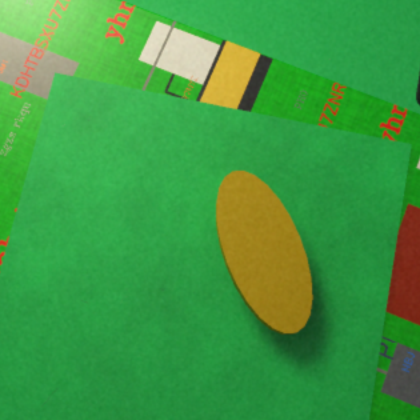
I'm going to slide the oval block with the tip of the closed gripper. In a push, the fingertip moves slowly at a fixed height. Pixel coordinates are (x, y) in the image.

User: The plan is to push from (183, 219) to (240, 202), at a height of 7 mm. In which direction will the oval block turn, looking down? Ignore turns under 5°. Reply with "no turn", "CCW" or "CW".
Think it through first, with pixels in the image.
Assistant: In the image, it goes mostly right.
The center of mass is at (262, 252).
The push's line passes above the center of mass.
Pushing right, above the center of mass, turns it clockwise.
Answer: CW
